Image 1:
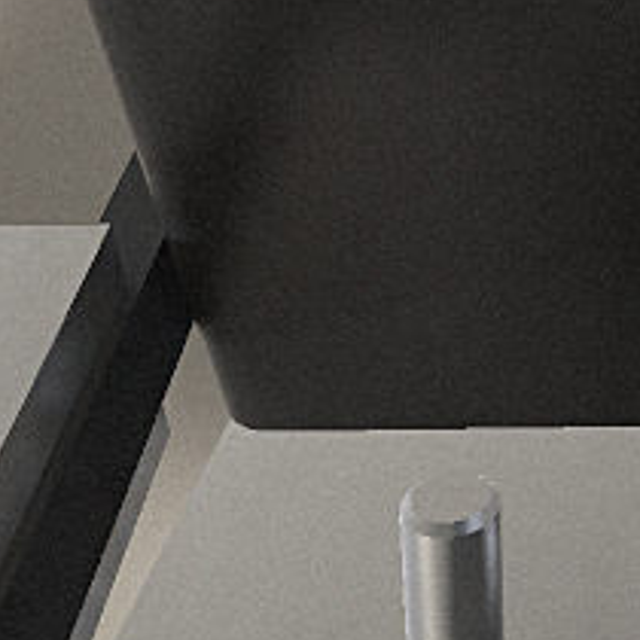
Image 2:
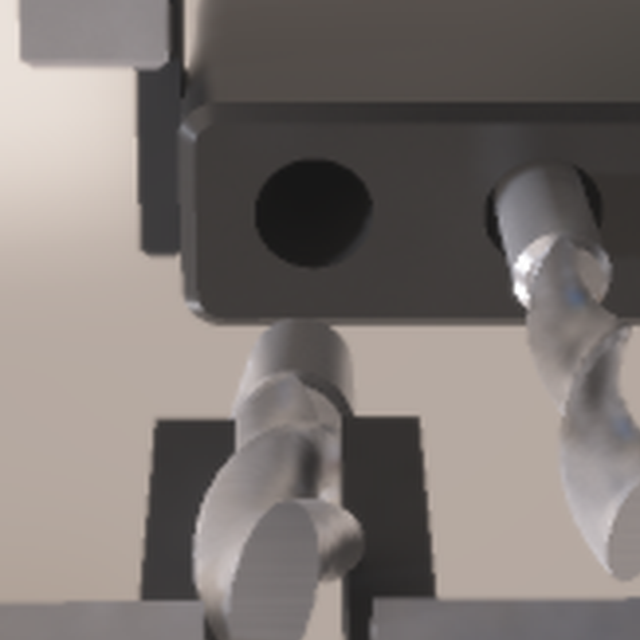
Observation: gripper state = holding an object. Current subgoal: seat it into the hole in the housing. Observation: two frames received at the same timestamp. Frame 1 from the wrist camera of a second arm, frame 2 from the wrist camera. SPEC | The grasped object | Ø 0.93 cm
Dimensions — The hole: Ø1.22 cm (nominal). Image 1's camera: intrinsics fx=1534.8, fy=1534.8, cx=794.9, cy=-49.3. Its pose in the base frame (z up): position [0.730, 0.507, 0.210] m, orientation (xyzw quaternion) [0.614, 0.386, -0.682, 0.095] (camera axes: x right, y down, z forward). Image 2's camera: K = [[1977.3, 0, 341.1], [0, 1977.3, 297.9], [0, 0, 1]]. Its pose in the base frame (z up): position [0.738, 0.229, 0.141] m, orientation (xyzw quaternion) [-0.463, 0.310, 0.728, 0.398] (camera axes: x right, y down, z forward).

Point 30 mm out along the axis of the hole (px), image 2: (318, 349)
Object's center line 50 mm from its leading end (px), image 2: (287, 475)
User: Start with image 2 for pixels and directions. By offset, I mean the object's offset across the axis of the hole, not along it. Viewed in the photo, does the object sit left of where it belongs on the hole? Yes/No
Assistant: Yes
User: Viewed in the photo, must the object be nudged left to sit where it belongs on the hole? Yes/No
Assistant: No
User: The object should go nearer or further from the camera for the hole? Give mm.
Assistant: Nearer, 2 mm.
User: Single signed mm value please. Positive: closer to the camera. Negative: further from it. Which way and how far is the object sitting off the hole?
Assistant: -2
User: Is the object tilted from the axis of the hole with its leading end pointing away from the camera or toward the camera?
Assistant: Away
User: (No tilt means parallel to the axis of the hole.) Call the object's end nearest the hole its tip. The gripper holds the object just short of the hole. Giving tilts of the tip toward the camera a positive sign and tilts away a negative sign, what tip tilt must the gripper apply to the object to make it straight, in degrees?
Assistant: +20°
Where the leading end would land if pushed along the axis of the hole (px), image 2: (298, 234)
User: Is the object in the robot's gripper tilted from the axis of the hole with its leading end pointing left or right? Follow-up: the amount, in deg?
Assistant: Right, 1°
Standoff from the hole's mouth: 29 mm
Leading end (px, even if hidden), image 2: (300, 367)
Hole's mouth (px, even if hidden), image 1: (424, 317)
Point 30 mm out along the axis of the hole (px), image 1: (465, 522)
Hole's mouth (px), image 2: (314, 214)
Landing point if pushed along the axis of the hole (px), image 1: (409, 295)
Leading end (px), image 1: (450, 496)
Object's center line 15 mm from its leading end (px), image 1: (455, 626)
